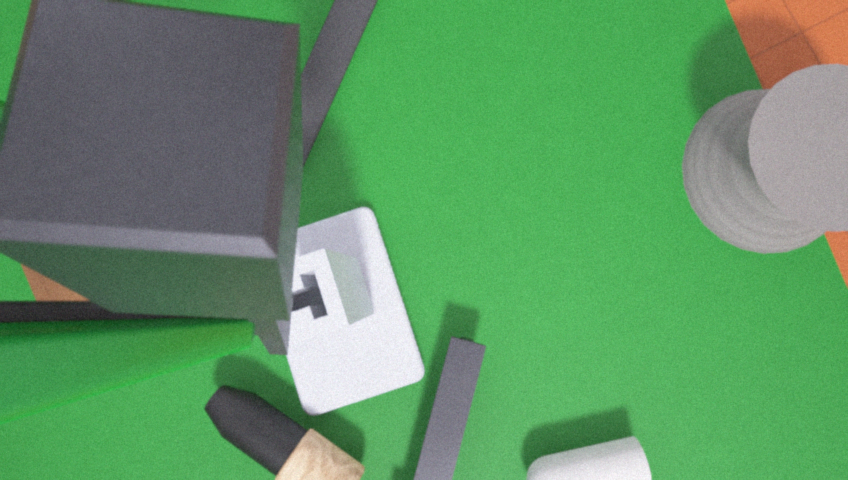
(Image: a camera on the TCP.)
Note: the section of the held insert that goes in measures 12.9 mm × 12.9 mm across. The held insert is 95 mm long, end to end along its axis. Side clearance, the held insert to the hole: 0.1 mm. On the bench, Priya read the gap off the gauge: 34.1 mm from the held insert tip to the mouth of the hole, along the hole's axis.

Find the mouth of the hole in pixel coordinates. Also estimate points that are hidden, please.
(298, 299)
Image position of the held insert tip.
(260, 324)
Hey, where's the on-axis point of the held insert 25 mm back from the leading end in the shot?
(249, 303)
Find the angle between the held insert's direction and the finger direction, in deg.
49.2
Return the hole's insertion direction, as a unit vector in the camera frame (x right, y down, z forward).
[0.03, 0.07, 1.00]
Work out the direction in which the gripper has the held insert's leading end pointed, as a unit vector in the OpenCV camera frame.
[-0.18, 0.28, 0.94]
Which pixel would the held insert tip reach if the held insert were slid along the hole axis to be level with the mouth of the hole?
(298, 315)
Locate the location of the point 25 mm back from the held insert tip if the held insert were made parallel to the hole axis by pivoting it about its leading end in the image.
(216, 334)
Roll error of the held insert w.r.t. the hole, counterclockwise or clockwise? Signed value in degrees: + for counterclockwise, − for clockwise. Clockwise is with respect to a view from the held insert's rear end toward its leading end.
-20.6
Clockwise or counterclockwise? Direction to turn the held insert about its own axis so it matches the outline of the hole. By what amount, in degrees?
20.6° counterclockwise
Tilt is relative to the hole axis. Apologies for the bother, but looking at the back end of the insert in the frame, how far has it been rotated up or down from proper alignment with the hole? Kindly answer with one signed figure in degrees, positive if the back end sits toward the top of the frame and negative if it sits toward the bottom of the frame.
+12.3°
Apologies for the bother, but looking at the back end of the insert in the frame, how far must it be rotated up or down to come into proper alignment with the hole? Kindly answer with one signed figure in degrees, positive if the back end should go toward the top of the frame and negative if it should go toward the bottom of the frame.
-12.3°
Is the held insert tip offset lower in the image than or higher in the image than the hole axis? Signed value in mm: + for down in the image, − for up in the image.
+4.2
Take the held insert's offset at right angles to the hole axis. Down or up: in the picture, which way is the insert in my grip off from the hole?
down
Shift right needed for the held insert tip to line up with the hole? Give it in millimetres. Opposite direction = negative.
-0.2
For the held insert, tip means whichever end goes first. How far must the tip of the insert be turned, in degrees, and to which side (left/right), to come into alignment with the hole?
12.4 degrees, right
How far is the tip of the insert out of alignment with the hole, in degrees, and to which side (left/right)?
12.4 degrees, left
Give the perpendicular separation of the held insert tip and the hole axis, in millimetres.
4.2
